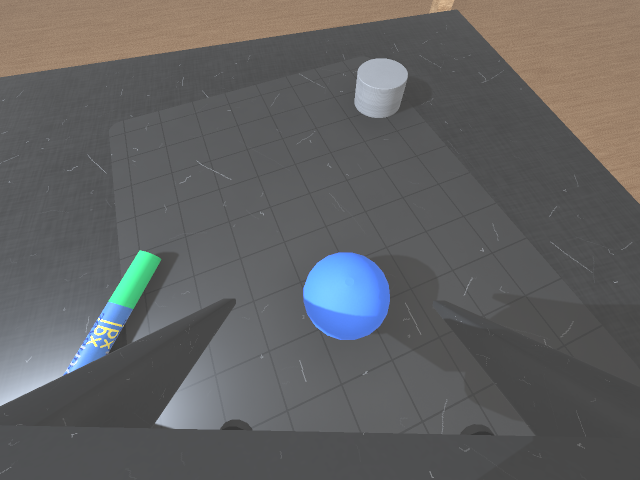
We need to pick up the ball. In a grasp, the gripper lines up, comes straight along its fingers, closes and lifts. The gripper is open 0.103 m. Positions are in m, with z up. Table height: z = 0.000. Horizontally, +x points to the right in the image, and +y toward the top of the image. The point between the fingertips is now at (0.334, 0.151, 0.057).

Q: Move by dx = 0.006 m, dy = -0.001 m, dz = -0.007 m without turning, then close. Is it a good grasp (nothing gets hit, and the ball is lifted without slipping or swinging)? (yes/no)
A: no
